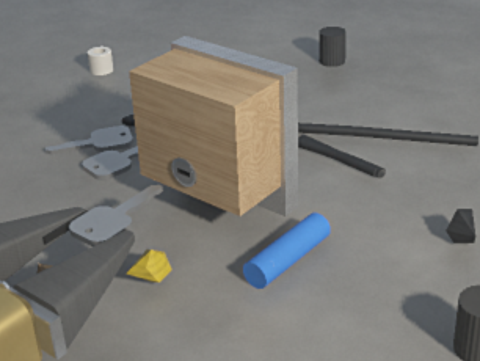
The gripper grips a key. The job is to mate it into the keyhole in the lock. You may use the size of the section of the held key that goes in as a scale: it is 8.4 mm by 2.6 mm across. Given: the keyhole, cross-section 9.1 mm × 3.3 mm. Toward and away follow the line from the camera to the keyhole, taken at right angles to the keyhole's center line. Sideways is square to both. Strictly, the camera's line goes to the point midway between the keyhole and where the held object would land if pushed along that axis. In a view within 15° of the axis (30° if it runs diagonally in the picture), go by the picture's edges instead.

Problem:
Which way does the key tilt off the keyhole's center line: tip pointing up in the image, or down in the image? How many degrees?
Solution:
0°

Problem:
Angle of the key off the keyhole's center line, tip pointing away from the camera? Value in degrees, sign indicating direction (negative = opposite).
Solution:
0

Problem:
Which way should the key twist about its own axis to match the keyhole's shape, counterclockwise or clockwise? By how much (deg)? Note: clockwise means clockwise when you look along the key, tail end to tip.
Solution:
Can't tell exactly from this view: probably between 20° clockwise and 19° counterclockwise. I'd look again from closer, or from another side.

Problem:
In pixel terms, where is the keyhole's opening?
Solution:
(183, 172)

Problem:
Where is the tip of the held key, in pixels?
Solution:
(160, 187)

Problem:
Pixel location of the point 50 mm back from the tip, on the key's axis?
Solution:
(90, 233)

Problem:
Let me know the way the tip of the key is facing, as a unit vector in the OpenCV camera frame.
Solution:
[0.62, -0.42, 0.66]

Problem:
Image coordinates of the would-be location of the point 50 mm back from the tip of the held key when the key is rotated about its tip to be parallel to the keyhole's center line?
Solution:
(90, 232)

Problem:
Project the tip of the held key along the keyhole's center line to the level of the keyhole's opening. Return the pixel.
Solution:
(183, 172)

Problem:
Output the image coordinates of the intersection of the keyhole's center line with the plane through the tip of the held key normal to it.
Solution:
(160, 187)

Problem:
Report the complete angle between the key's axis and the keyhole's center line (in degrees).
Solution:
0°
